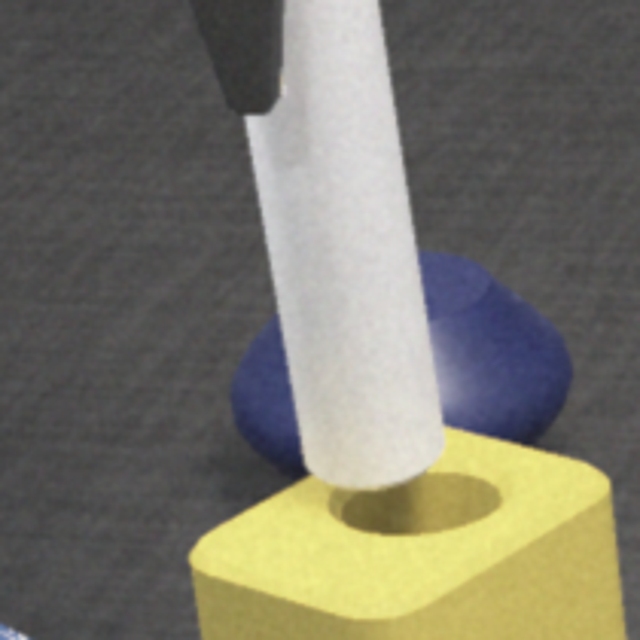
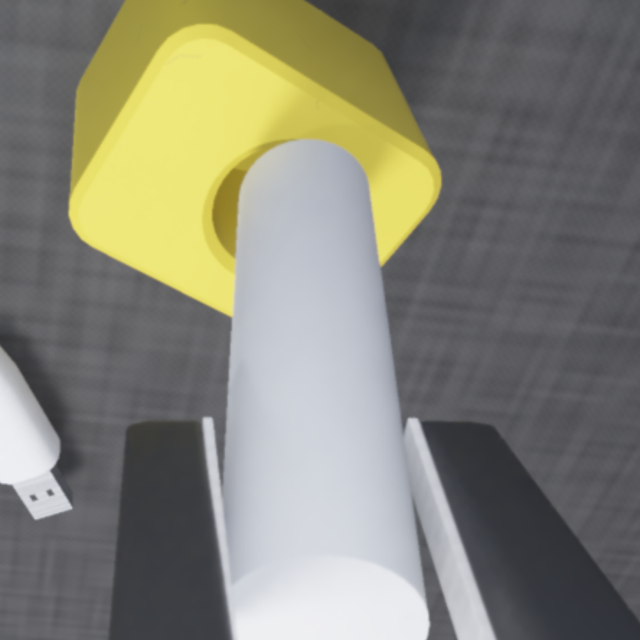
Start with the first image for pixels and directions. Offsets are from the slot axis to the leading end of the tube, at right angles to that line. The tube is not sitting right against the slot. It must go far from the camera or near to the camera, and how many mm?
Near to the camera, by 3 mm.
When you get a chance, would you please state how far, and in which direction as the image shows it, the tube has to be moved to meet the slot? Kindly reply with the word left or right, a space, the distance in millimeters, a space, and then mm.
right 4 mm
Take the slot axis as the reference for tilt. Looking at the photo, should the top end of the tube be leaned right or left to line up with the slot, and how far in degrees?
Right, 2°
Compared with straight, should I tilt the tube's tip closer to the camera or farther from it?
Closer to the camera.
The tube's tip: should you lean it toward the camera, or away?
toward
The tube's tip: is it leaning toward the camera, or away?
away
